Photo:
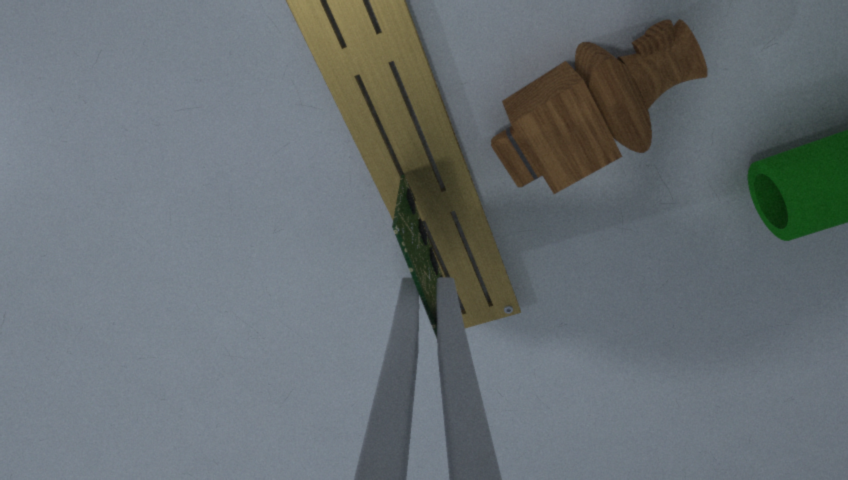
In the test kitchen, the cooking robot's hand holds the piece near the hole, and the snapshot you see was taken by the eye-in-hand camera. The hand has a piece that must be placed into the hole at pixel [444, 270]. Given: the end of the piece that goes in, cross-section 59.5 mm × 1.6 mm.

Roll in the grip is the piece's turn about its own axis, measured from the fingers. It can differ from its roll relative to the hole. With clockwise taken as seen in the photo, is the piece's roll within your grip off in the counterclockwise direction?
Yes
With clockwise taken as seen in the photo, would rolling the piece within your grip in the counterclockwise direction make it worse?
Yes
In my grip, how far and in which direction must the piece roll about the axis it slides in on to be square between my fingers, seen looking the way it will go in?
19° clockwise
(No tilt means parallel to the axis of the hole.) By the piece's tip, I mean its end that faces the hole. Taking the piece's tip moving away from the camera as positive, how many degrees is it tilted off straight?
12°
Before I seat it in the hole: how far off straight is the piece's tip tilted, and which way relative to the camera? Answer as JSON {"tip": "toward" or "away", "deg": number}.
{"tip": "away", "deg": 12}
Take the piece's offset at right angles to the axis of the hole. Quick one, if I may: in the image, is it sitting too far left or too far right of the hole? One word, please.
left
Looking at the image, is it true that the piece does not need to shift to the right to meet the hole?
No
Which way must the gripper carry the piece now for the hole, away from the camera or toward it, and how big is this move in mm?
Away from the camera, 25.5 mm.
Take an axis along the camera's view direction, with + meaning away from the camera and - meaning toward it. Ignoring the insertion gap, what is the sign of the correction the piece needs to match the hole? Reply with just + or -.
+
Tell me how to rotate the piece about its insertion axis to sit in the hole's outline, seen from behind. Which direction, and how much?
Counterclockwise, 2 degrees
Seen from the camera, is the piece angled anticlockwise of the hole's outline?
No
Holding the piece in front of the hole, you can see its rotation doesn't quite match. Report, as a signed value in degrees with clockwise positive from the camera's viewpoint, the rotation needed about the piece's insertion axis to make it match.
-2 degrees
